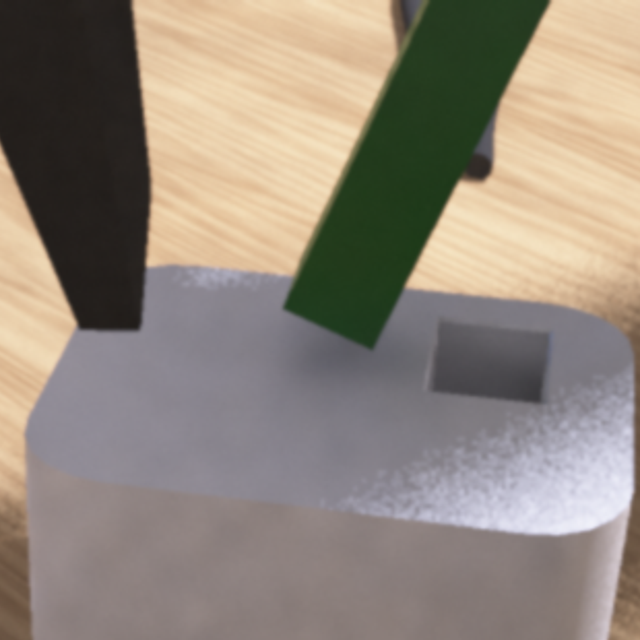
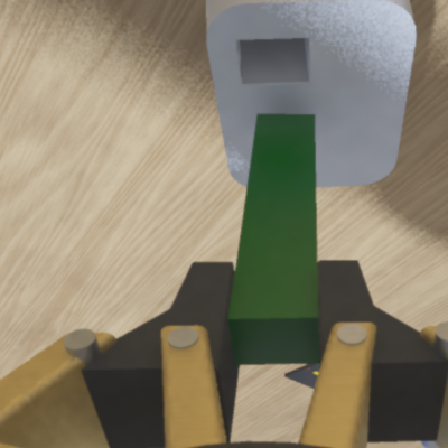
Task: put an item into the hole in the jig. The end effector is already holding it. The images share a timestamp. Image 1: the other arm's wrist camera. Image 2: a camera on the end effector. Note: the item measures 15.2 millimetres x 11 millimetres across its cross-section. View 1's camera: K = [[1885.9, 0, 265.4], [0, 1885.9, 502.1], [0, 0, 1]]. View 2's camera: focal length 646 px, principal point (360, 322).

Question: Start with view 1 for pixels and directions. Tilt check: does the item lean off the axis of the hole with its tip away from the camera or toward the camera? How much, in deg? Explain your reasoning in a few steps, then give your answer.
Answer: If it were straight, the item would be seen about 63° from end-on
It's seen about 67° from end-on
Its back end leans 67 - 63 = 4° away from the camera, so its tip points toward the camera
Answer: Toward, 4°
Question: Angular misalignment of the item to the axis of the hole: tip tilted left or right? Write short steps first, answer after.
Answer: Tip at (335, 303)
30 mm back along its center line: (450, 68)
If it were straight, that would be at (351, 49)
The difference has a component of 100.3 px right
At about 9.48 px/mm, that's 100.3 / 9.48 = 10.6 mm
Its back end leans asin(10.6 / 30) = 21° that way, so its tip points left
Answer: Left
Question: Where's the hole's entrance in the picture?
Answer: (490, 358)
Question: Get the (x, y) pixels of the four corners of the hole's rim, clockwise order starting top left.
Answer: (439, 318), (550, 330), (544, 402), (426, 389)
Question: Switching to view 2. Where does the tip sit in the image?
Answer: (287, 133)
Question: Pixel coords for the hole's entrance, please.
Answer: (274, 62)
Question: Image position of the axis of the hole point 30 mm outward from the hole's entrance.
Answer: (282, 154)
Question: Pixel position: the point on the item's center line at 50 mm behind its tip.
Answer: (281, 238)
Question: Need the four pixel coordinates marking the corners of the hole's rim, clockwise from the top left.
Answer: (236, 41), (308, 38), (309, 82), (241, 85)
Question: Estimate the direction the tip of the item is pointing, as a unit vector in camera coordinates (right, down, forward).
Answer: [-0.06, -0.66, 0.75]
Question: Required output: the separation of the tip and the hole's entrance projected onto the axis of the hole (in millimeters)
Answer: 6.1 mm
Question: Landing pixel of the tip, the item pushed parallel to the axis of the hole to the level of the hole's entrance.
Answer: (285, 117)
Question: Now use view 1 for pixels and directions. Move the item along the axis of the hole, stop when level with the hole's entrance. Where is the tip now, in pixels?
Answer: (332, 349)
